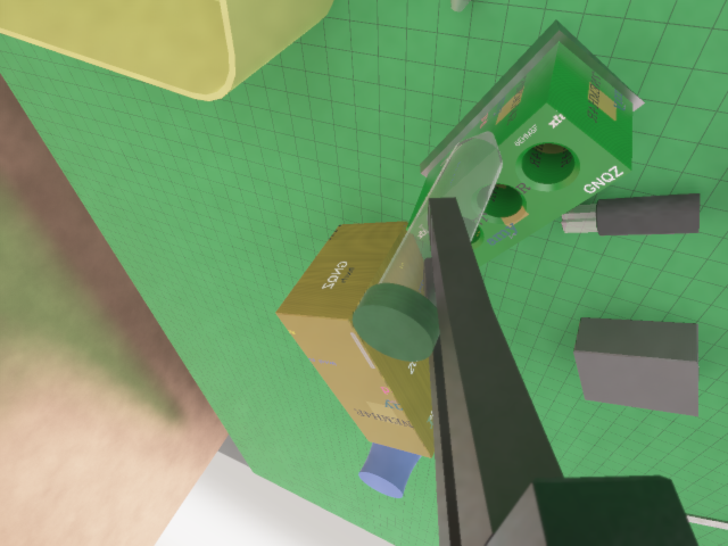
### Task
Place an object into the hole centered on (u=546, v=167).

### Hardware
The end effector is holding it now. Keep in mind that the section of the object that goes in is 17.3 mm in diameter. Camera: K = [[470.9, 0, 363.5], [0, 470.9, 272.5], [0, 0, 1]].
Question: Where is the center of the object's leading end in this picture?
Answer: (488, 137)
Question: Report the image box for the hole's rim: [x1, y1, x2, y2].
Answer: [520, 146, 574, 187]
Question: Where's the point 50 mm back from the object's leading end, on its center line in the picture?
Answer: (443, 228)
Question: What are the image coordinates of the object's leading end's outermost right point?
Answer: (494, 138)
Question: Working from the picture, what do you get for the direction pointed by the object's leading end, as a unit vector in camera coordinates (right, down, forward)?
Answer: [0.41, -0.70, 0.59]
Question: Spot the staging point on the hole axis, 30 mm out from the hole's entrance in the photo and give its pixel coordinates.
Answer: (536, 226)
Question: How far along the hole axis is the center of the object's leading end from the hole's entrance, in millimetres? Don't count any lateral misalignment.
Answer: 2.7 mm
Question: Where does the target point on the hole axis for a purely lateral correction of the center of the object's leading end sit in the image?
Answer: (546, 172)
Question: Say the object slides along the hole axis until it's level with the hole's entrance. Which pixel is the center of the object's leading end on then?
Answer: (489, 132)
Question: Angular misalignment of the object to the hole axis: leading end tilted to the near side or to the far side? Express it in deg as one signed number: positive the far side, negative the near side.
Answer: 4
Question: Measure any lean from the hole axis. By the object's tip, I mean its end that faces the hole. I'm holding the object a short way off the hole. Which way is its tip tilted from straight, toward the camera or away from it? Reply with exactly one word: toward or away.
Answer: away
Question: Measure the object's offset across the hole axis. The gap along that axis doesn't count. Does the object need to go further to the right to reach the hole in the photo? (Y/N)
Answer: Y
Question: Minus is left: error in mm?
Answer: -22.1 mm
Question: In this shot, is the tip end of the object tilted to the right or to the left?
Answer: It's tilted to the right.
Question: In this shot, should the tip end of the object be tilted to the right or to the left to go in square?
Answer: It should be tilted to the left.
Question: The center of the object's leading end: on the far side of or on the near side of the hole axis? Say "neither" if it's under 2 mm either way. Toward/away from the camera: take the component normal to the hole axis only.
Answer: Near side
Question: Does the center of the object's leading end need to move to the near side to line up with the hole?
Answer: No
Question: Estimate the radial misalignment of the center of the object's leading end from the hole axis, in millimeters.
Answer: 24.8 mm
